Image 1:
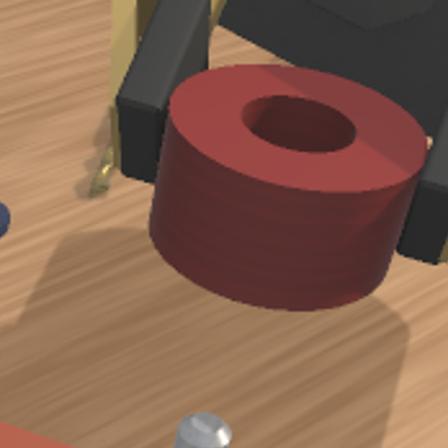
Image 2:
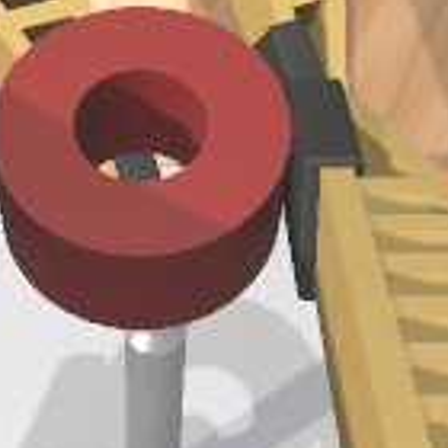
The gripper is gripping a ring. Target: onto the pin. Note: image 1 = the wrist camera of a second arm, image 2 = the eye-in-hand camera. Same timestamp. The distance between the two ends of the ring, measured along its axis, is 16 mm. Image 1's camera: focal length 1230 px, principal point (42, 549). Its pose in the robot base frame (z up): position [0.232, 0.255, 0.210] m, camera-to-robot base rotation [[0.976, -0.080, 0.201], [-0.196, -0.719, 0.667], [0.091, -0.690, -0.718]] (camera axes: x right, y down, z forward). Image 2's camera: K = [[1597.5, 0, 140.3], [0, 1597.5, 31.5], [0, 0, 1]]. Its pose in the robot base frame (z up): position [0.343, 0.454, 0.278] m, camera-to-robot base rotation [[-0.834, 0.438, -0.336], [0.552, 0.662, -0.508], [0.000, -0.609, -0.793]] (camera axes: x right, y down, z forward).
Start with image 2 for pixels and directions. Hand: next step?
It's lined up and straight, so guide it straight on.
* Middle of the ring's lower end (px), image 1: (267, 241)
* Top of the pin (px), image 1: (207, 422)
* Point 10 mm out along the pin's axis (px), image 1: (220, 365)
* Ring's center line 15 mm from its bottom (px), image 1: (297, 128)
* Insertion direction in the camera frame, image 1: [-0.09, 0.69, 0.72]
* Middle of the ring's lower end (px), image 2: (141, 205)
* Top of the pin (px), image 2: (155, 320)
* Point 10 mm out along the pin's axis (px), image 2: (156, 280)
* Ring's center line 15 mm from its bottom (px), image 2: (140, 127)
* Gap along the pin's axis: 2.9 cm
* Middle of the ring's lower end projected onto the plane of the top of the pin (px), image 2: (141, 330)
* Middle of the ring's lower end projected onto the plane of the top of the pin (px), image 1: (221, 420)

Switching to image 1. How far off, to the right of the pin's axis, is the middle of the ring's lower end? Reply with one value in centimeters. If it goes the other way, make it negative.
0.2

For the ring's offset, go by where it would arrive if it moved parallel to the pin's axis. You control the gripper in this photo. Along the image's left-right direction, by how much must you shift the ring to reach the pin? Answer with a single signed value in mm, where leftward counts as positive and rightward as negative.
+2 mm
